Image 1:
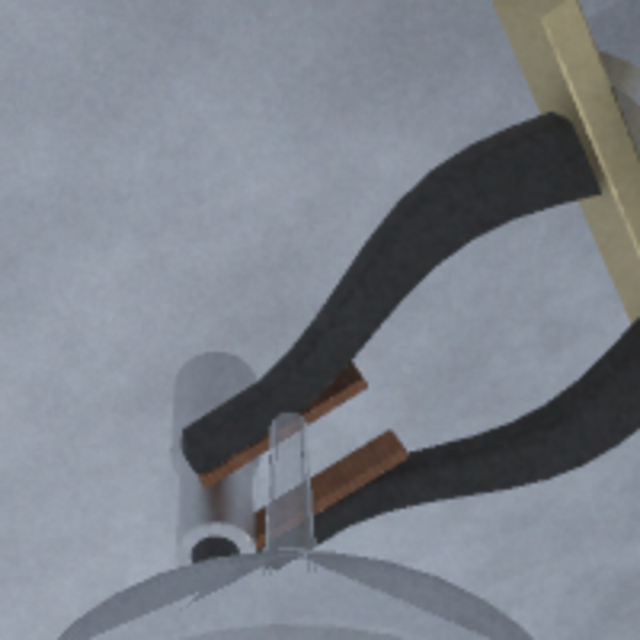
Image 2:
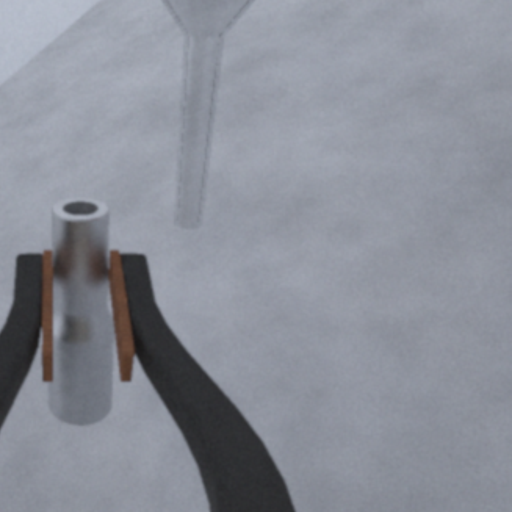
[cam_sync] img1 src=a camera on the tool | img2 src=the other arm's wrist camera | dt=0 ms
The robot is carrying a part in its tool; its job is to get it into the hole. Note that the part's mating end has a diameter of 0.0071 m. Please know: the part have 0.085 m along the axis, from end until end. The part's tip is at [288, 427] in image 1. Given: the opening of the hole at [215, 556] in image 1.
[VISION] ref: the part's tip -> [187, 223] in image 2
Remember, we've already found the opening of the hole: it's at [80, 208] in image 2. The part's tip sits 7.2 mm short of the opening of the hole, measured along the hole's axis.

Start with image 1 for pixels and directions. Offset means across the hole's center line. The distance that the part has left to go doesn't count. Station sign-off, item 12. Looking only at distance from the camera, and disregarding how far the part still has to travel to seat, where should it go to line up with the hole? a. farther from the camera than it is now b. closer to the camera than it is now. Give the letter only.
a

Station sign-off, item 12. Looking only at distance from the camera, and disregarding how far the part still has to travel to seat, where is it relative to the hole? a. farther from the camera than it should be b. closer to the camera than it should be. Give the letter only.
b

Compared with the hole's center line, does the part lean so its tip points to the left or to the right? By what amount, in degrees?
2 degrees right

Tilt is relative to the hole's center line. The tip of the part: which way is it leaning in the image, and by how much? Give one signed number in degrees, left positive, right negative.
-2°

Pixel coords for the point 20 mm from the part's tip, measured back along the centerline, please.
[289, 499]

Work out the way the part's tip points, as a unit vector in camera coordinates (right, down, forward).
[0.06, -0.62, 0.78]

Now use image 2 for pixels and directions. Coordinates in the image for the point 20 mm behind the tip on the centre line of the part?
[196, 127]

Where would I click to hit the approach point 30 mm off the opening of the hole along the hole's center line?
[80, 86]

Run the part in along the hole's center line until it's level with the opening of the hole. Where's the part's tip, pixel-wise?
[185, 255]

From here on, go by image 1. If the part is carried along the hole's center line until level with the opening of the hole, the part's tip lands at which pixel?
[286, 404]

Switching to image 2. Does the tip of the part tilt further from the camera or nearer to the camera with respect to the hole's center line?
Nearer

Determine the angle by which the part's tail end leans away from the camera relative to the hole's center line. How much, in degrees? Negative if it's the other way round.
+2
